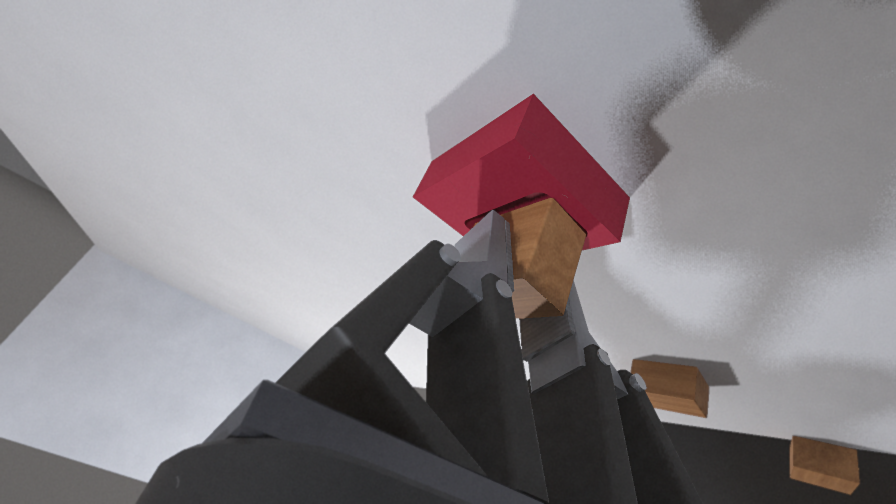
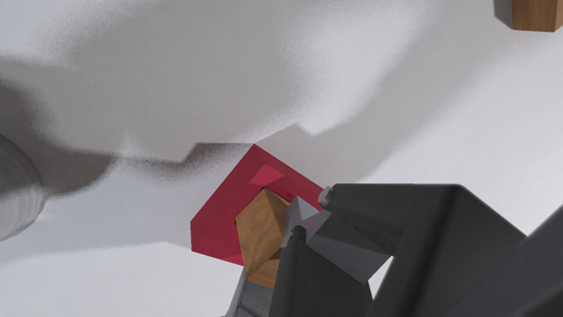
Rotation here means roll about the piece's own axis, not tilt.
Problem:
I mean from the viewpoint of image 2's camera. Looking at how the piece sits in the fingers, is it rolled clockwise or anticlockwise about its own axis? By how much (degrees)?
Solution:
clockwise, 6 degrees

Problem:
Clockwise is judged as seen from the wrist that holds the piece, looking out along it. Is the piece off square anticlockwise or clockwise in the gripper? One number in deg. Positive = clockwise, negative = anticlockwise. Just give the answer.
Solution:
6

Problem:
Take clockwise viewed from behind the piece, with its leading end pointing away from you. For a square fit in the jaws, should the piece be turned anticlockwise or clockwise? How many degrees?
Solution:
anticlockwise, 6 degrees
